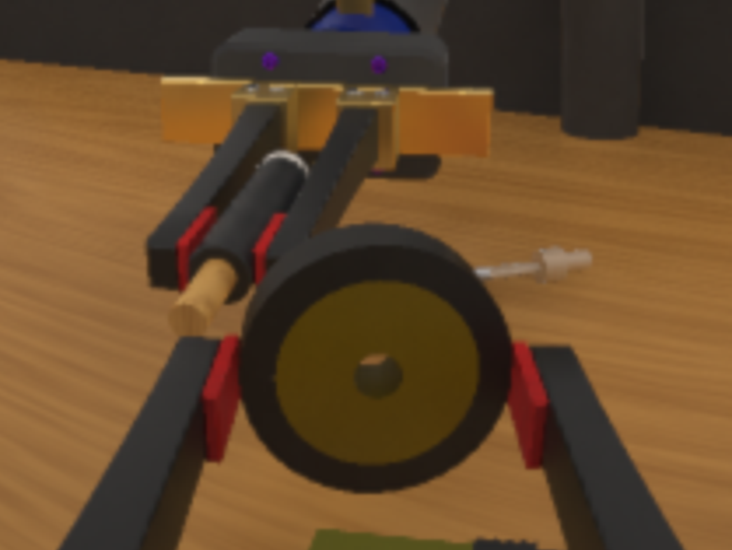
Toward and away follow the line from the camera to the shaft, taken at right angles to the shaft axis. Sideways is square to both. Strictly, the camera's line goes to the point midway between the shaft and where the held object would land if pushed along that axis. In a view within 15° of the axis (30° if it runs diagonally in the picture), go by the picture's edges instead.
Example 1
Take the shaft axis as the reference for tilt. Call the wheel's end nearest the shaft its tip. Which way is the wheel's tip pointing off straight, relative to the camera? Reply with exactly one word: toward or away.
away

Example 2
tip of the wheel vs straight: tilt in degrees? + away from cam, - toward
+11°

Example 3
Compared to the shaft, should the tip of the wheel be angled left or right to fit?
Right.

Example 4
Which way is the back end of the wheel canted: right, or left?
It's canted right.

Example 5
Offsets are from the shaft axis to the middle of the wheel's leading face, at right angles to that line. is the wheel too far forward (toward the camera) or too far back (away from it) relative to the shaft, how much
too far forward, 15.0 mm

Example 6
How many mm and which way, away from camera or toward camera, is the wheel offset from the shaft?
15.0 mm toward the camera.

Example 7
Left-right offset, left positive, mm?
-28.6 mm

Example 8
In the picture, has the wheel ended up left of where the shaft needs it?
No
